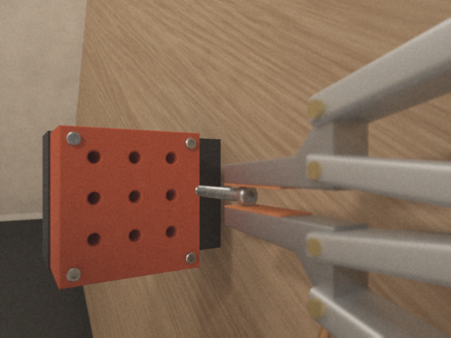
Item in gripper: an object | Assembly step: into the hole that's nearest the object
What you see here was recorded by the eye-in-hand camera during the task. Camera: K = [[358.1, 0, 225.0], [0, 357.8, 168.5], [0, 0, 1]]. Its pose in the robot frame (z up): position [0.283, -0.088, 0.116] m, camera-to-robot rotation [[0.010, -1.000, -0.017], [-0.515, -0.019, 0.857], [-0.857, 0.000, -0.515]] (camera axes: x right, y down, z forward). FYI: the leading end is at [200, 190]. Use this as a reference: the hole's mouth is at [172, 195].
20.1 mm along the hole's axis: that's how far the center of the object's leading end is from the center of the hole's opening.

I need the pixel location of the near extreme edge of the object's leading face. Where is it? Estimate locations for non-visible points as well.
[195, 189]

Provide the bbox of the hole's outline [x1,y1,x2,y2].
[166, 189, 177, 201]

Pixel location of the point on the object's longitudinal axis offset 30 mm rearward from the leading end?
[238, 195]

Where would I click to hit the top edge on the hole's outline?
[172, 189]

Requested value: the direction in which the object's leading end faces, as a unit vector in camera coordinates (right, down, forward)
[-0.53, 0.00, 0.85]

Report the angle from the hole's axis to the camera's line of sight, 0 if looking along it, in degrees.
23°

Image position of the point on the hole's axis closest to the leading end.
[190, 198]

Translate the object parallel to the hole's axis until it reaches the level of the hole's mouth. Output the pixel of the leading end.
[181, 188]

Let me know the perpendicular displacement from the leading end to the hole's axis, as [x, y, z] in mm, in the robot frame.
[-3.2, -0.1, 4.9]

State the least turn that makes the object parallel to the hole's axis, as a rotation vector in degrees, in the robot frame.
[-1, 0, 0]

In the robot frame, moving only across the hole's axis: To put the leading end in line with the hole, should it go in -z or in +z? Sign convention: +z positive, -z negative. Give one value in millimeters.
5

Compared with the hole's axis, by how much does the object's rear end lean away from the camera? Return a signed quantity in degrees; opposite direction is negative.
1

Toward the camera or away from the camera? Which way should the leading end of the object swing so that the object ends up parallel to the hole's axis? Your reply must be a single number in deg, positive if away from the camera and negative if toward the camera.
1

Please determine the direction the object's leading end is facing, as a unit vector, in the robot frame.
[-0.02, 1.00, 0.02]

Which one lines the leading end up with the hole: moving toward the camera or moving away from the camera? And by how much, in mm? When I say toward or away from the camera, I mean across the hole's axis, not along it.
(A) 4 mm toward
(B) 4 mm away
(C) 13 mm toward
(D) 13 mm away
A

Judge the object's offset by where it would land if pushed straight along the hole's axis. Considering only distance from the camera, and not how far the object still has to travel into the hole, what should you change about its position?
Move it closer to the camera

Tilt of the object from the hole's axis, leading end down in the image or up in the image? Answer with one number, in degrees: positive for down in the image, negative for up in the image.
0

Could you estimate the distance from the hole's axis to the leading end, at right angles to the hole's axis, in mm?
6 mm
